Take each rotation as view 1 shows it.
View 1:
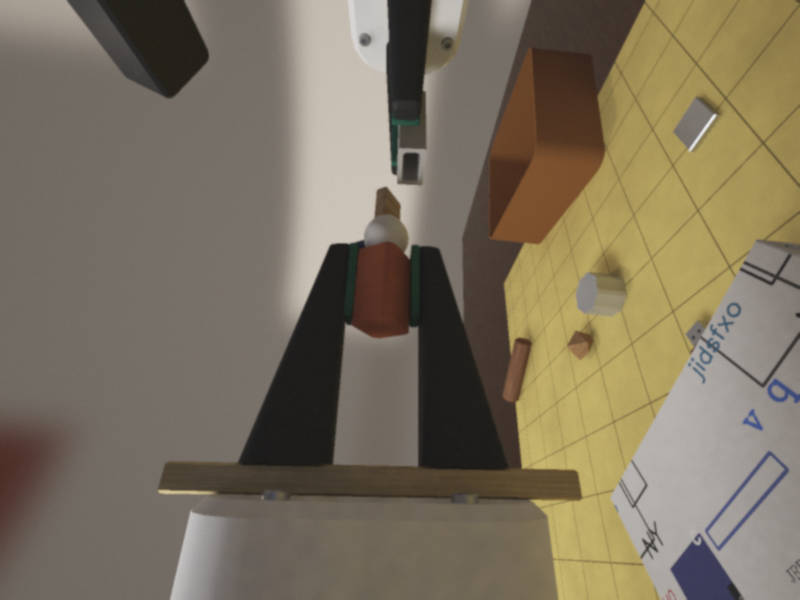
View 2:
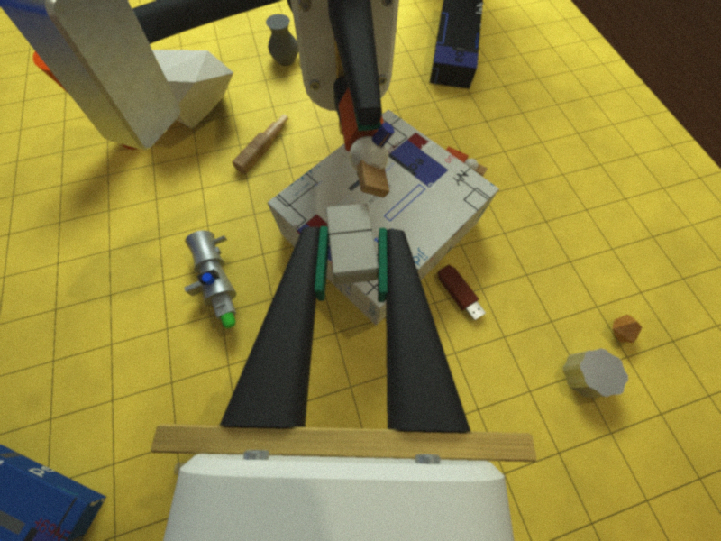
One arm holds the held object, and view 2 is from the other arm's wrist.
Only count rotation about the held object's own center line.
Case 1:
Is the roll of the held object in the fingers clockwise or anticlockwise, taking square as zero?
anticlockwise
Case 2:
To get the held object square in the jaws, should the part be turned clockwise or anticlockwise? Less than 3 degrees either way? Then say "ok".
clockwise
